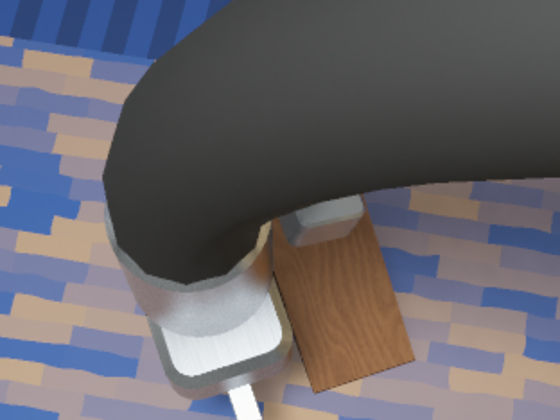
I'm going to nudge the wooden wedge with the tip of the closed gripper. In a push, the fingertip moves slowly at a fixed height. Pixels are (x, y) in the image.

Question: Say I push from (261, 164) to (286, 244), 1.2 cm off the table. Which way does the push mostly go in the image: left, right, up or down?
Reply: down

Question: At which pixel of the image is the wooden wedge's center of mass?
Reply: (329, 273)

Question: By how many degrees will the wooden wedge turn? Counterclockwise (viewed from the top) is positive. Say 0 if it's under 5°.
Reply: 7
